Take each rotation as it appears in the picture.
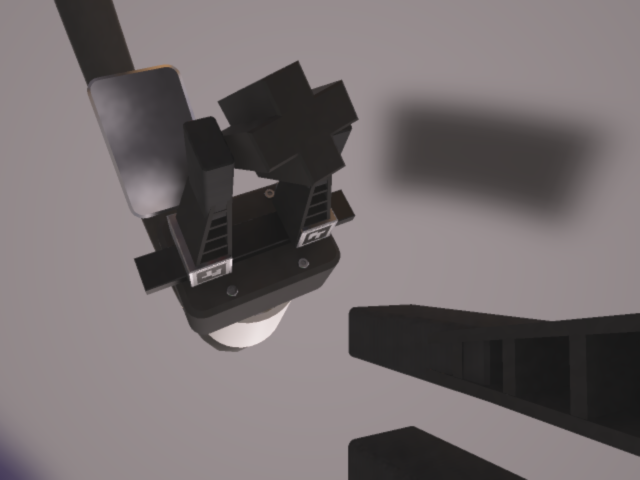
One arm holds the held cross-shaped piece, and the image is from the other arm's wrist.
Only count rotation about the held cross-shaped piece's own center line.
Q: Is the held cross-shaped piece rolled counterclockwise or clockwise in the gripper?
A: Counterclockwise
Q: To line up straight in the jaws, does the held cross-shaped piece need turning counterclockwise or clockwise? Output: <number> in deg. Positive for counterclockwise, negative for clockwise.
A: -13
